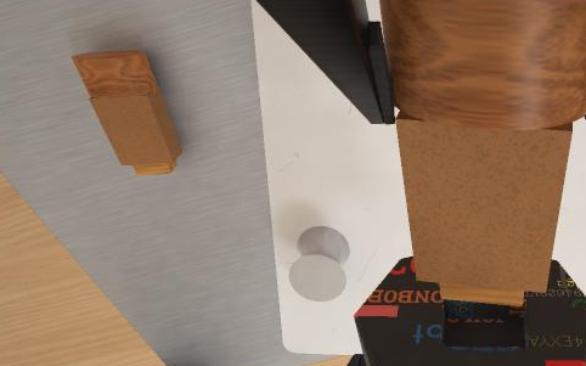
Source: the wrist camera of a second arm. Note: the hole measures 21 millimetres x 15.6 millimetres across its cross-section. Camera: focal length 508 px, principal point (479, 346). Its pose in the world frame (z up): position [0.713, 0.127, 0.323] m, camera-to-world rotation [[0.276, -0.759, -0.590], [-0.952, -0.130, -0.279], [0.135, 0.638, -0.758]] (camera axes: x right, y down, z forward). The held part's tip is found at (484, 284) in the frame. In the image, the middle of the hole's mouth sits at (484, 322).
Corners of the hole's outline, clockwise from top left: (443, 299), (525, 300), (529, 346), (439, 345)
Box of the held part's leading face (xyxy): [442, 263, 524, 306]
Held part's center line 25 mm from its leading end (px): (487, 187)
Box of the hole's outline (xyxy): [439, 299, 529, 346]
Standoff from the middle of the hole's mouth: 10.8 mm
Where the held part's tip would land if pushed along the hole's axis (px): (484, 317)
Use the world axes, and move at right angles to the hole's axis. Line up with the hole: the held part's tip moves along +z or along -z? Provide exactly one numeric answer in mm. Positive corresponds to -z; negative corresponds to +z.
-1.7
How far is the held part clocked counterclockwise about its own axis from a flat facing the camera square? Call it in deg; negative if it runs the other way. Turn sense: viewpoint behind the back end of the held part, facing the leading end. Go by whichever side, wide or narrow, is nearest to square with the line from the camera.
-6
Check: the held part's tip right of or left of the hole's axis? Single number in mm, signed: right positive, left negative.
-0.1
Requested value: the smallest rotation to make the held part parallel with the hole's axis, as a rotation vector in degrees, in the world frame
[0, 0, 0]
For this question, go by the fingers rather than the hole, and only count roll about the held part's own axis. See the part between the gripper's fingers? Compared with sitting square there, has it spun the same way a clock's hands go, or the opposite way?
It has spun the same way as a clock's hands, by 11°.
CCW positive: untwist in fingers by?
+11°
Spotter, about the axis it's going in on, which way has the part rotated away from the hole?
Clockwise
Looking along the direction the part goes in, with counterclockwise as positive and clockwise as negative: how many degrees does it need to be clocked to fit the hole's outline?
7°
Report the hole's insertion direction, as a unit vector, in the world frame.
[-0.95, -0.29, -0.15]
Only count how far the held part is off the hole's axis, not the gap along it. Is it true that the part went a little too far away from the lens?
Yes
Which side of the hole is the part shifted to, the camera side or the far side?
The far side, 1.8 mm.
